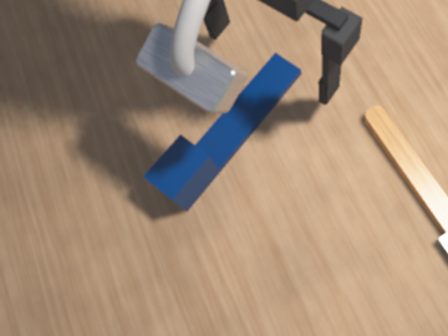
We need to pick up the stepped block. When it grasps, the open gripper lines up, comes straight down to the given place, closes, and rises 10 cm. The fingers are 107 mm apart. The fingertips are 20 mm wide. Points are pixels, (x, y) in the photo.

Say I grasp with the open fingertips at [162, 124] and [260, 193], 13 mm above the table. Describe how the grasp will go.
It's held firmly, and lifts cleanly.
